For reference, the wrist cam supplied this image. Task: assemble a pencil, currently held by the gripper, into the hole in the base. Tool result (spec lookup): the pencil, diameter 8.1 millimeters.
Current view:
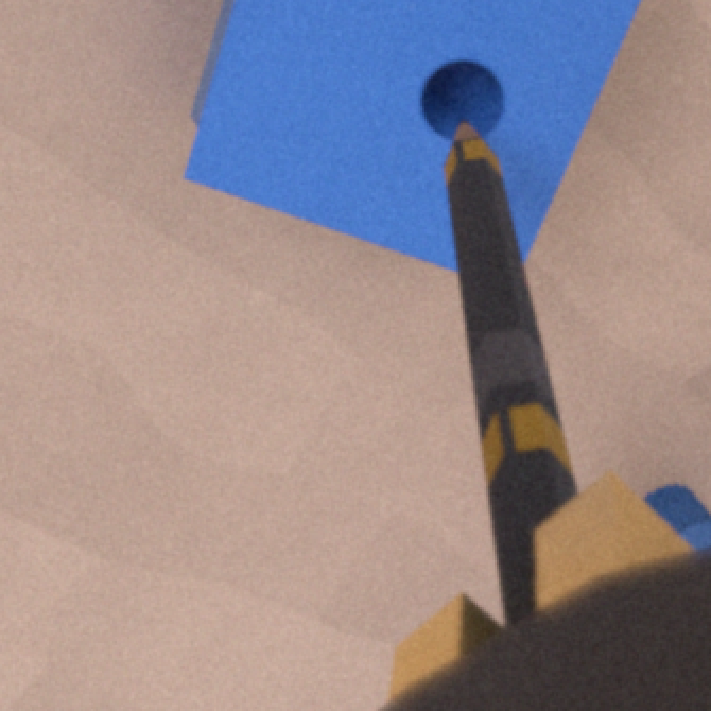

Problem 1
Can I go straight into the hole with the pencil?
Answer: Yes. It's lined up and straight, so guide it straight in.

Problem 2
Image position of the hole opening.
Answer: [463, 103]

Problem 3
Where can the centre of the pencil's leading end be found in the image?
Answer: [463, 121]

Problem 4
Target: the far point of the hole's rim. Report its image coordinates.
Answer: [469, 143]

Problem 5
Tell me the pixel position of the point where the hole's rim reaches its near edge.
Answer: [455, 62]

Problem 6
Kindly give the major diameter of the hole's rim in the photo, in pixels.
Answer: 83

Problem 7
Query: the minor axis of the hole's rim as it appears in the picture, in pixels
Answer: 81

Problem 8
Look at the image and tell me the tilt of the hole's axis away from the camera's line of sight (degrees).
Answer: 17

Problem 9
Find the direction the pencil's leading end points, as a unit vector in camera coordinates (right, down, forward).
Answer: [-0.09, -0.54, 0.84]

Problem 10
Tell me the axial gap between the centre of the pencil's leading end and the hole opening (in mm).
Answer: 8

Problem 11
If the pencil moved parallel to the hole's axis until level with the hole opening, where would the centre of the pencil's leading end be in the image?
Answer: [460, 105]
